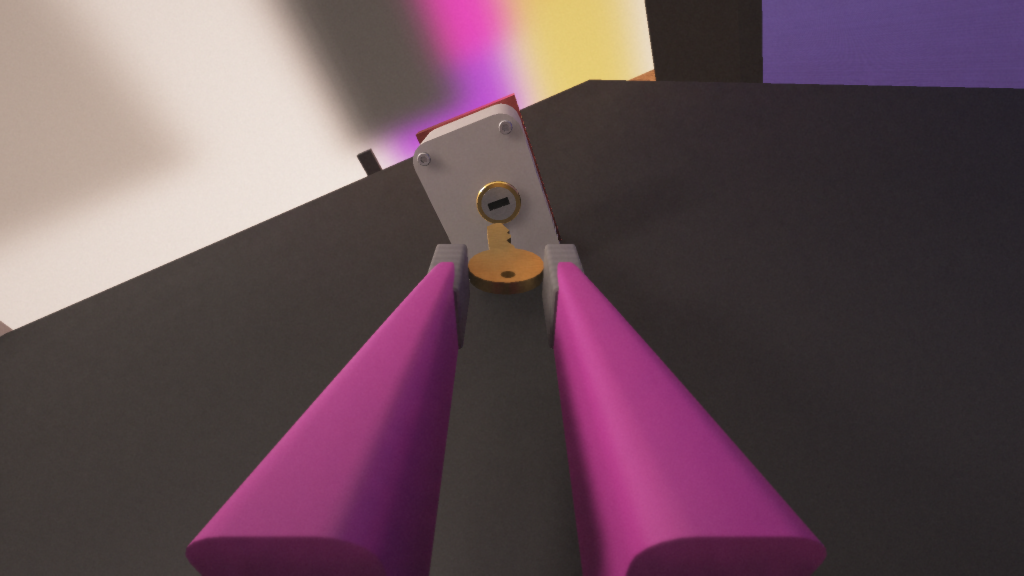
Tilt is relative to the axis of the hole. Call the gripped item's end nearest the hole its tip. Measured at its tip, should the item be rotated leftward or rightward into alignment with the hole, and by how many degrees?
Rightward, 4.8°
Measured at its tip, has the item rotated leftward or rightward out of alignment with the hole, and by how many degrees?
Leftward, 4.8°
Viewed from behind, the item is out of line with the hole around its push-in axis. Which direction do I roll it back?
Counterclockwise
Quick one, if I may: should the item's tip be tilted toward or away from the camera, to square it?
Toward
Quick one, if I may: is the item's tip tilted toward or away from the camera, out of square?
Away
